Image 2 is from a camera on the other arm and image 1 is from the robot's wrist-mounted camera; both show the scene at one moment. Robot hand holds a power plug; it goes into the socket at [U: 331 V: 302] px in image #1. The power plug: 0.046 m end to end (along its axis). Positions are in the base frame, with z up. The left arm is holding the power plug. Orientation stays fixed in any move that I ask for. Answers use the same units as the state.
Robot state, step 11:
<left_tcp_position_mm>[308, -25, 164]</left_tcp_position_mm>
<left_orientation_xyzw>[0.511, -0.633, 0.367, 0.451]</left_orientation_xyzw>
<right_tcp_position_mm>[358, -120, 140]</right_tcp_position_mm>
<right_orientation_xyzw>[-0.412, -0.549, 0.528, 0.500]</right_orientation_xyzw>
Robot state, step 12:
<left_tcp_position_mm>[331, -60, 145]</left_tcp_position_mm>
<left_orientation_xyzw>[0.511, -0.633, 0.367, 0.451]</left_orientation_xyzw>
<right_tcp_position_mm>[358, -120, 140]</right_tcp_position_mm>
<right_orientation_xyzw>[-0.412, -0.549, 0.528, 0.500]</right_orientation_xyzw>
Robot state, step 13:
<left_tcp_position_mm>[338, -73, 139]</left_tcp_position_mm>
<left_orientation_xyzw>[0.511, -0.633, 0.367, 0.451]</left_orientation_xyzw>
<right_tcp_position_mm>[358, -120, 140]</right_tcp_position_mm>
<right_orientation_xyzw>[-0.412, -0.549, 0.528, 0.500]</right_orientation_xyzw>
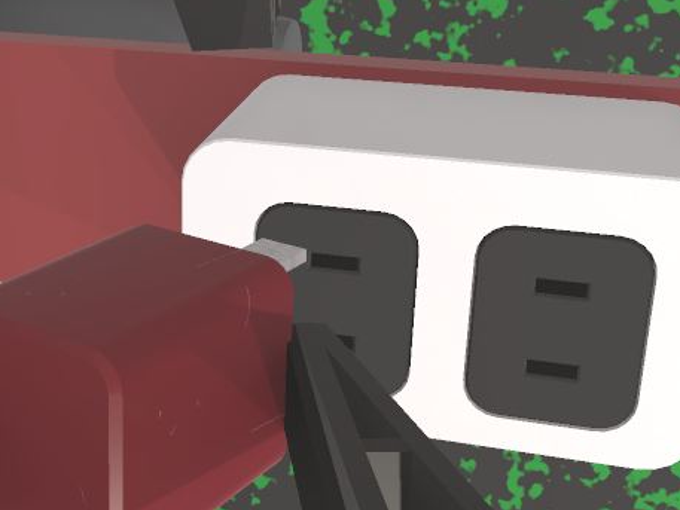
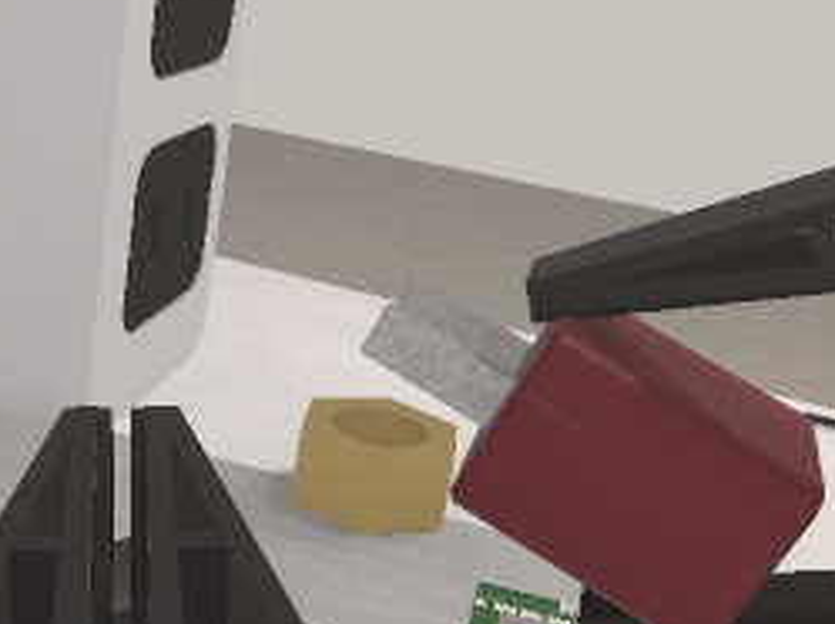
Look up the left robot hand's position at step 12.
[331, -60, 145]
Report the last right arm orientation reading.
[-0.412, -0.549, 0.528, 0.500]
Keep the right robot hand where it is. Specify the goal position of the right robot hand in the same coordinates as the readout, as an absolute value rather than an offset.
[358, -120, 140]
